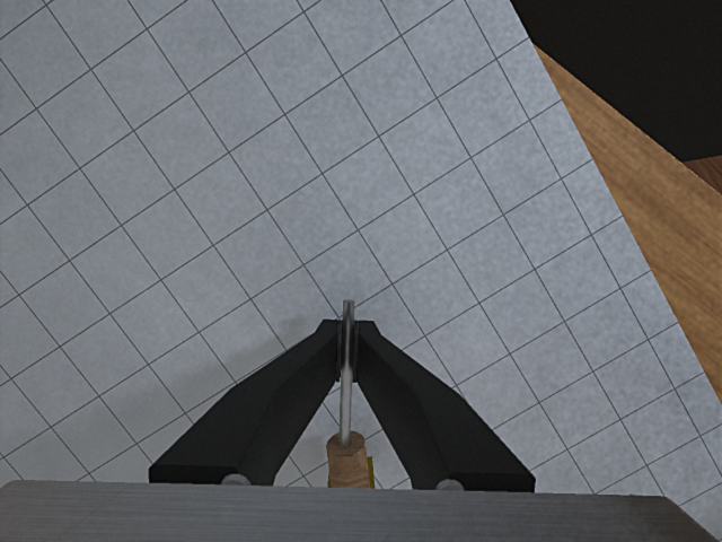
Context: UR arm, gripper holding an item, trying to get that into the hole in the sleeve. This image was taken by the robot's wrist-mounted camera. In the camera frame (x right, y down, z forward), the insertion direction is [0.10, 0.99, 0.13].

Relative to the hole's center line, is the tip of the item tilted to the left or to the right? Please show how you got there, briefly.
Tip at [344, 442]
50 mm back along its center line: [347, 343]
If it were straight, that would be at [333, 344]
The difference has a component of 14.3 px to the right
At about 2.15 px/mm, that's 14.3 / 2.15 = 6.7 mm
Its tail end leans asin(6.7 / 50) = 8° that way, so its tip points to the left
Final answer: Left
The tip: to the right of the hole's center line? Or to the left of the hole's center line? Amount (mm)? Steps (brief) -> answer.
Tip at [344, 442], hole at [345, 442]
Gap along the axis ≈ 0.5 mm
Pushed straight in, it lands at [344, 443]
Its miss has a component of 1.4 px to the left
Scale that way ≈ 2.07 px/mm
Offset = 1.4 / 2.07 = 0.7 mm
Final answer: Left, 0.7 mm
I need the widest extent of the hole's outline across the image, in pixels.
12 px
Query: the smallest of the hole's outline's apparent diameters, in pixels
8 px
